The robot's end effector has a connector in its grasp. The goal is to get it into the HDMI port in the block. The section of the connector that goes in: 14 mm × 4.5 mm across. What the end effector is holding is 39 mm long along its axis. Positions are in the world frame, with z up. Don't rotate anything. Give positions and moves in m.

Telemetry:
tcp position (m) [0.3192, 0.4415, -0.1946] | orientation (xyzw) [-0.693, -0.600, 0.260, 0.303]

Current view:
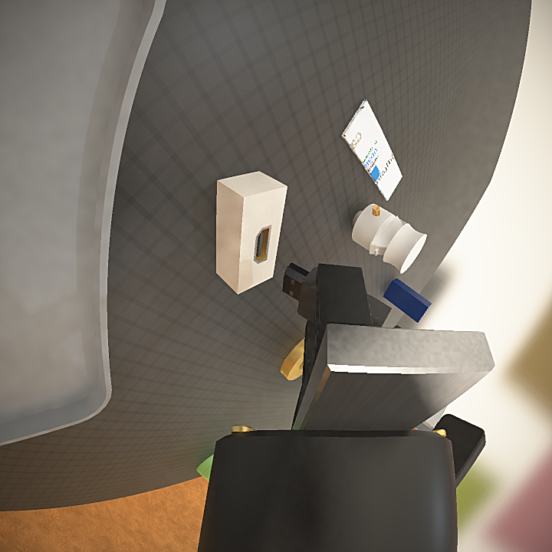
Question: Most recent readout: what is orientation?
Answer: [-0.693, -0.600, 0.260, 0.303]

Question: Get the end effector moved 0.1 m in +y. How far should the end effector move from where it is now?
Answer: [0.0000, 0.1000, 0.0000]

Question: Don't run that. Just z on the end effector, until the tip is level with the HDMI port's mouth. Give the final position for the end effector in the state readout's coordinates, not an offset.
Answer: [0.3192, 0.4415, -0.2075]
